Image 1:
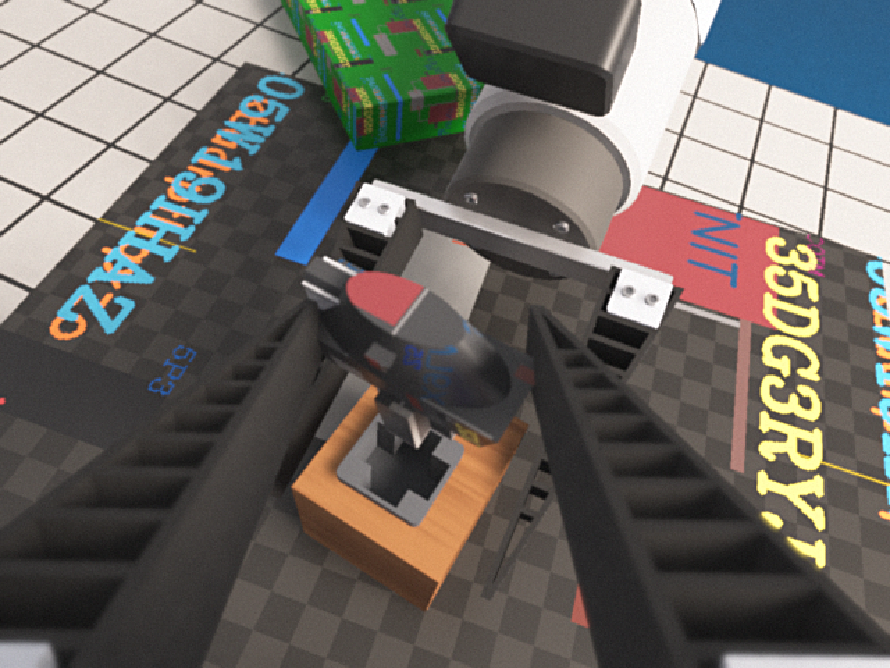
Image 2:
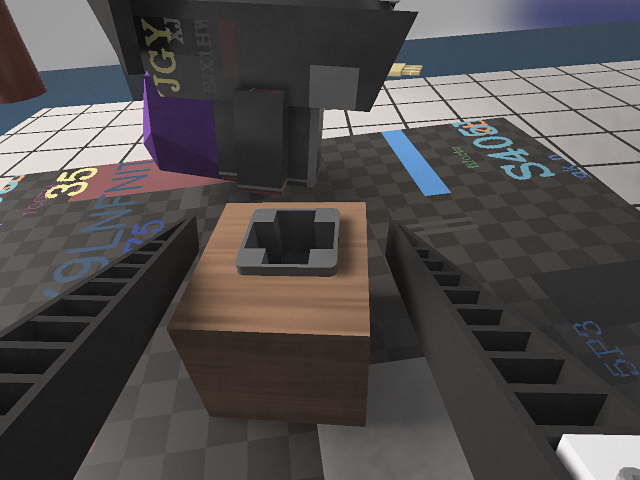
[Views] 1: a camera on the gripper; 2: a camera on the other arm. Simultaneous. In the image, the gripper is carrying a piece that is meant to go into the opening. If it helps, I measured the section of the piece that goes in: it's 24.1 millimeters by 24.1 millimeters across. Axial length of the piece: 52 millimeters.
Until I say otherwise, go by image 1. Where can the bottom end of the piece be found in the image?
(425, 405)
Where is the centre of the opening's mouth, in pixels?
(401, 460)
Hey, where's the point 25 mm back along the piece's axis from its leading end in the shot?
(417, 366)
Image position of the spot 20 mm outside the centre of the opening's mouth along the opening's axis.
(405, 432)
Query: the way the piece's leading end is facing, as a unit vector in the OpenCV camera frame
[0.05, 0.48, 0.88]
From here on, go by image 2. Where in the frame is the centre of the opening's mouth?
(290, 234)
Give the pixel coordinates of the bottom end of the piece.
(271, 176)
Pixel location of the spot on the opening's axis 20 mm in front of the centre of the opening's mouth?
(283, 179)
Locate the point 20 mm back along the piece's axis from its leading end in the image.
(270, 93)
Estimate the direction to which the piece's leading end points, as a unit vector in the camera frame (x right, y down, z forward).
[-0.05, 0.85, 0.52]
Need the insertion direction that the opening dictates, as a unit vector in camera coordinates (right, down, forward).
[0.07, 0.77, 0.63]
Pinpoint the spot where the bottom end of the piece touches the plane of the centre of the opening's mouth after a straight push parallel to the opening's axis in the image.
(282, 250)
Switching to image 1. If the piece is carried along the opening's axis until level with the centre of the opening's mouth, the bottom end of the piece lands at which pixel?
(419, 442)
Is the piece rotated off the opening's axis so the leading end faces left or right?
Right
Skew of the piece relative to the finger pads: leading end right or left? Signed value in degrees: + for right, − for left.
4.6
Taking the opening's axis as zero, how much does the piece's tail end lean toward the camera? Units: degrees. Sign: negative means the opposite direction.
5.5
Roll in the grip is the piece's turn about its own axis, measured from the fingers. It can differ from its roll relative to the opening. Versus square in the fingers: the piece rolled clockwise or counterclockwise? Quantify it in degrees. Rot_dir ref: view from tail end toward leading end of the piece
31.8 deg clockwise
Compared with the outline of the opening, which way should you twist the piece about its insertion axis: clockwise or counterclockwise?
Twist it counterclockwise.
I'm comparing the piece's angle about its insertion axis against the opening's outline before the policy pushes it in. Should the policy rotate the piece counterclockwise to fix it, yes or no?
Yes.
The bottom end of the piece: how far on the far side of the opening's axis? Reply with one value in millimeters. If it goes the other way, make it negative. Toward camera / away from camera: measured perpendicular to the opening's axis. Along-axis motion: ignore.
7
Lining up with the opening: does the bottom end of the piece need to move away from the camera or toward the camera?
Toward
